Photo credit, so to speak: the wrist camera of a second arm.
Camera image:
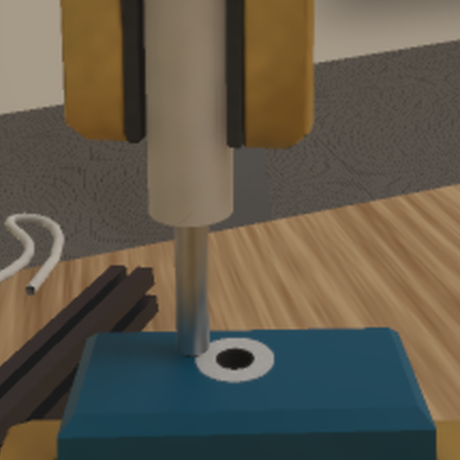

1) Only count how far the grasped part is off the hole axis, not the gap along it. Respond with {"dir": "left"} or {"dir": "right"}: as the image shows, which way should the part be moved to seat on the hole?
{"dir": "right"}
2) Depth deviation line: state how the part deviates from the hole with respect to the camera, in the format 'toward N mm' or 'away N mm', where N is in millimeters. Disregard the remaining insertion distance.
away 1.7 mm
